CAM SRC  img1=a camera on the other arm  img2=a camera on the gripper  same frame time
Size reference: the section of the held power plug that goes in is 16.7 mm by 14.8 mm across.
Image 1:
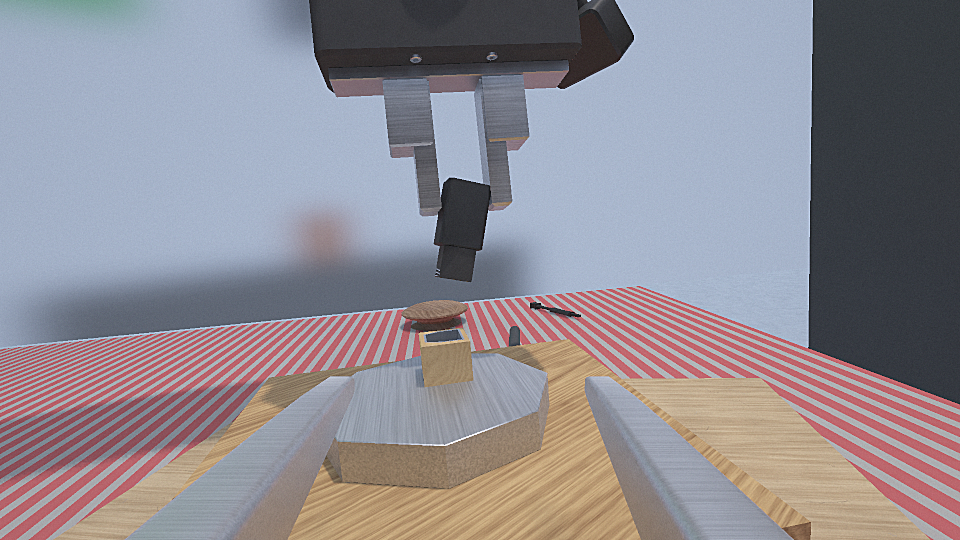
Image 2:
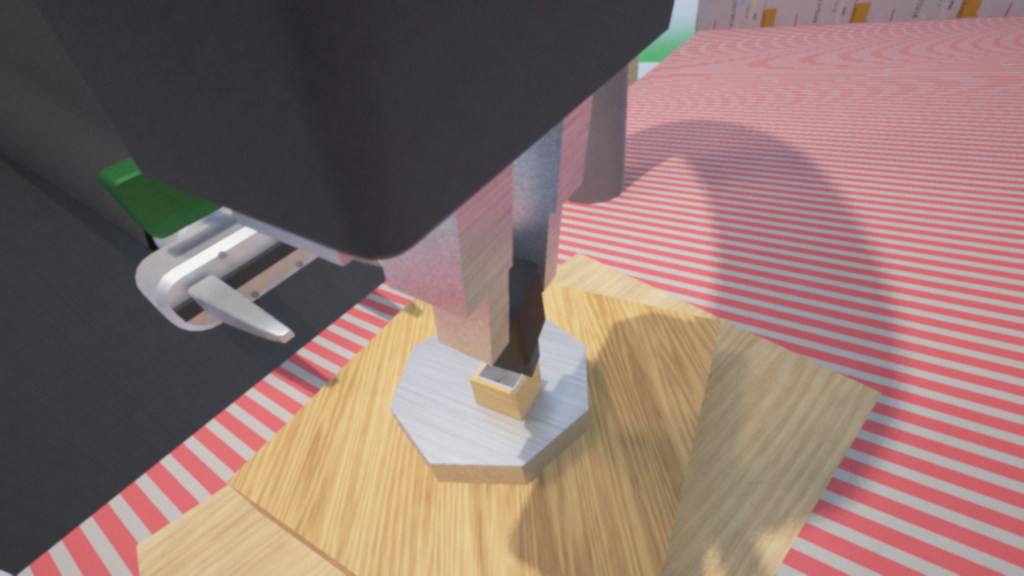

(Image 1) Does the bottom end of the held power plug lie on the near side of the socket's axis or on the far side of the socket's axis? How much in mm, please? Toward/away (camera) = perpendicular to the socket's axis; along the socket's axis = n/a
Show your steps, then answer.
Image 1: tip at [452, 279], socket at [443, 336]
Image 2: tip at [517, 353], socket at [504, 368]
Let g be the gap along the axis, d the offset away from image 1's camera, and s the offset to the right in image 1
s ≈ 6.5 mm
In image 1 it looks 26.1 mm out along the axis: 0.96 g + 0.26 d = 26.1
In image 2 it looks 6.1 mm across the axis (right is positive): 0.73 d - 0.68 s = 6.1
Solving: g = 23.3 mm, d = 14.4 mm
So: far side, 14.4 mm
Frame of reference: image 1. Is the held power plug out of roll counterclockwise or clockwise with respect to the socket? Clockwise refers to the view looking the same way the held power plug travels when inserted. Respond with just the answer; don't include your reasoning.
counterclockwise
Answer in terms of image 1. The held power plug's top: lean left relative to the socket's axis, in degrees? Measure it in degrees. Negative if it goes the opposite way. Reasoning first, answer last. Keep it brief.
Tip at [452, 279]
30 mm back along its center line: [461, 217]
If it were straight, that would be at [446, 215]
The difference has a component of 15.5 px right
At about 2.13 px/mm, that's 15.5 / 2.13 = 7.3 mm
Its top leans asin(7.3 / 30) = 14° that way, so its tip points left
So: -14
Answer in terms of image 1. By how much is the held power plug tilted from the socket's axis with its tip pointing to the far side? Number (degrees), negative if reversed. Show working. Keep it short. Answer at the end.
If it were straight, the held power plug would be seen about 81° from end-on
It's seen about 90° from end-on
Its top leans 90 - 81 = 9° to the far side, so its tip points to the near side
So: -9
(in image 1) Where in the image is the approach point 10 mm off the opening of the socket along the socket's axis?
[441, 314]
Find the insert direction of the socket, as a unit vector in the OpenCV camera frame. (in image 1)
[0.08, 0.99, 0.13]
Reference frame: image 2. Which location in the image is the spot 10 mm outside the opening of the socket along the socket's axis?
[500, 353]
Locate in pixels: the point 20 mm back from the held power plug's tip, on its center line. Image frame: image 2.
[510, 327]
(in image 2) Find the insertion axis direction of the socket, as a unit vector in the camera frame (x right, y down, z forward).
[0.13, 0.78, 0.62]
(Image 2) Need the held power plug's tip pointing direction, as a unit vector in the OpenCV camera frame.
[0.13, 0.57, 0.81]
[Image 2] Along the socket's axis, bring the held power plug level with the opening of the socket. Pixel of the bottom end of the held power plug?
[524, 392]
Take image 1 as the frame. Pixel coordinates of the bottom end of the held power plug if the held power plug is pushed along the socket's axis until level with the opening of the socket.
[456, 326]
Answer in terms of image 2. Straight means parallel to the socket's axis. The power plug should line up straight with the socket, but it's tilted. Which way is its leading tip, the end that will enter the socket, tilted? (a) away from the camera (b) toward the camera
a
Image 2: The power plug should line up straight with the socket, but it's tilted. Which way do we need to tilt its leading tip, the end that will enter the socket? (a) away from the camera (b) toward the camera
b
